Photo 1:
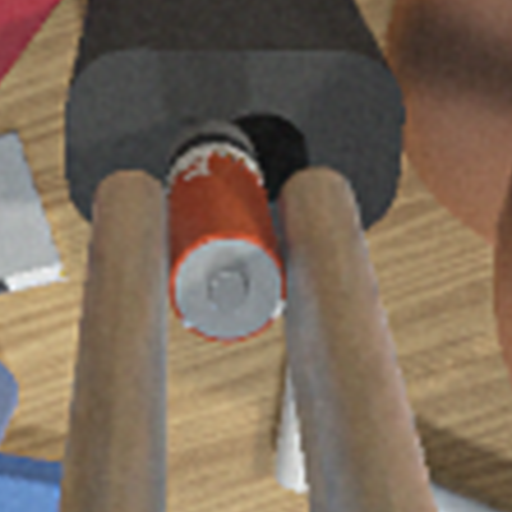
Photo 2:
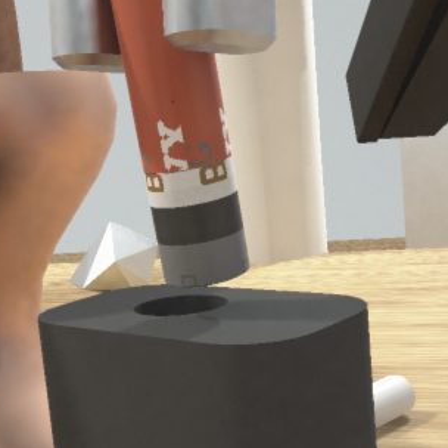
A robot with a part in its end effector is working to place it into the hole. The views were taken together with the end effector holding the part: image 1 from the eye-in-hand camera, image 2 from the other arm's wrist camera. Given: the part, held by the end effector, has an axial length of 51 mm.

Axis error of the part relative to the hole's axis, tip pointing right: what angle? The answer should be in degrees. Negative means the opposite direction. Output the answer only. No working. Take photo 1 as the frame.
-1
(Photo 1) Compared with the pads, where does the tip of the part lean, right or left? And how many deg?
left, 1 deg
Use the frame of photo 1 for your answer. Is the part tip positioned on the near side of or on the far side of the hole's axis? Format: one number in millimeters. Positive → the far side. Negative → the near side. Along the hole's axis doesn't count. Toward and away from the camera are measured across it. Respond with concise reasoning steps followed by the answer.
Photo 1: tip at (211, 162), hole at (259, 159)
Photo 2: tip at (207, 275), hole at (180, 304)
Let g be the gap along the axis, d the offset away from photo 1's camera, and s the offset to the right in photo 1
s ≈ -8.0 mm
In photo 1 it looks -0.7 mm out along the axis: 0.42 g + 0.91 d + 0.04 s = -0.7
In photo 2 it looks 4.5 mm out along the axis: 0.98 g + 0.17 d + 0.11 s = 4.5
Solving: g = 6.0 mm, d = -3.2 mm
Answer: -3.2
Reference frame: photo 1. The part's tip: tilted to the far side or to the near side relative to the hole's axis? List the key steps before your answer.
Tip at (211, 162)
50 mm back along its center line: (228, 289)
If it were straight, that would be at (225, 334)
The difference has a component of 42.3 px to the near side
At about 7.21 px/mm, that's 42.3 / 7.21 = 5.9 mm
Its back end leans asin(5.9 / 50) = 7° that way, so its tip points to the far side
Answer: far side
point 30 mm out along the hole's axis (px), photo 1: (275, 245)
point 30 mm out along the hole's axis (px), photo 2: (163, 132)
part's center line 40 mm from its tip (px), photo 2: (163, 29)
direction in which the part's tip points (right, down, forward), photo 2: [0.20, 0.95, 0.24]
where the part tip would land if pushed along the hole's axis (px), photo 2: (210, 310)
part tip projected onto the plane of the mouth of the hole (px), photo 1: (209, 147)
